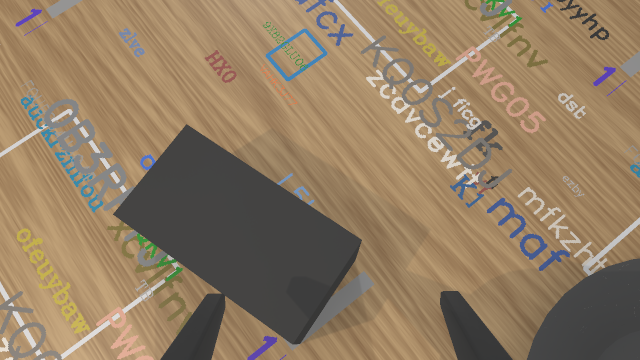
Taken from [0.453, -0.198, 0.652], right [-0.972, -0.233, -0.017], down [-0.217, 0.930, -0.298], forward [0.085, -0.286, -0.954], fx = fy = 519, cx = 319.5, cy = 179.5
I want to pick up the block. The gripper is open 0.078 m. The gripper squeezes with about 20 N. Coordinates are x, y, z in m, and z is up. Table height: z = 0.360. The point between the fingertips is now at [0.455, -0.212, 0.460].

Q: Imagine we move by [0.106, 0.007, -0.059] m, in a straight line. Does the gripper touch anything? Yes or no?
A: Yes

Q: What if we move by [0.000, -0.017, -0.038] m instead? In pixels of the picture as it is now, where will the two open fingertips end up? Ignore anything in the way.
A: [252, 267] and [429, 265]

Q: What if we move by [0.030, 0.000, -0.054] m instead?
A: [187, 294] and [353, 292]

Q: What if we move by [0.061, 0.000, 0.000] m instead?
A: [69, 261] and [278, 259]

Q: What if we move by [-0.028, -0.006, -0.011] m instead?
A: [305, 303] and [510, 301]
